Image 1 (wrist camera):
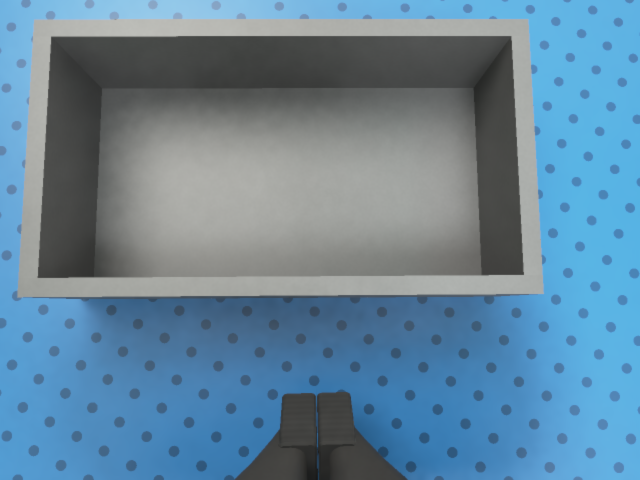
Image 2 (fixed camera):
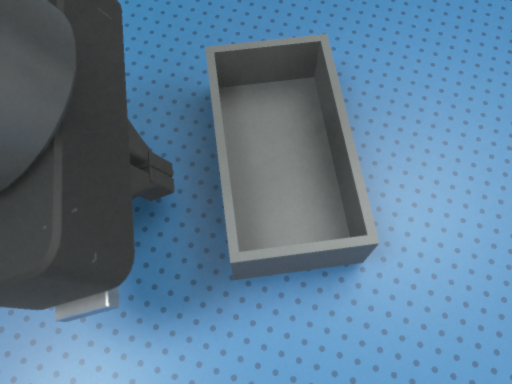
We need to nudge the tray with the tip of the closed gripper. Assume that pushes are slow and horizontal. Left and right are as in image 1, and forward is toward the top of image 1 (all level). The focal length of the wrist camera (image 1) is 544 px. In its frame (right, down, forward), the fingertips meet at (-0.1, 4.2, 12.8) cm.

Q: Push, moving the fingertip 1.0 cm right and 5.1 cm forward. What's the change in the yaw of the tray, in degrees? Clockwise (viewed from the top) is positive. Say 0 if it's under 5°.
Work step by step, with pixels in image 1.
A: The push goes from (316, 418) to (359, 203).
In image 1, it goes mostly up.
The center of mass is at (286, 175).
The push's line passes right of the center of mass.
Pushing up, right of the center of mass, turns it counterclockwise.
Answer: -18

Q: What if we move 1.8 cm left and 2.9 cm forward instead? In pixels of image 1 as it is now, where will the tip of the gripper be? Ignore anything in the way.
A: (242, 293)

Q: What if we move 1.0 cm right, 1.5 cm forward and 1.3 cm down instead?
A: (352, 348)

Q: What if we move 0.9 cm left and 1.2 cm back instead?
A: (278, 472)

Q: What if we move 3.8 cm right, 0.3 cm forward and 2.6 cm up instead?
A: (516, 427)

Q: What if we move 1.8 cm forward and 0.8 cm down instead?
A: (316, 338)
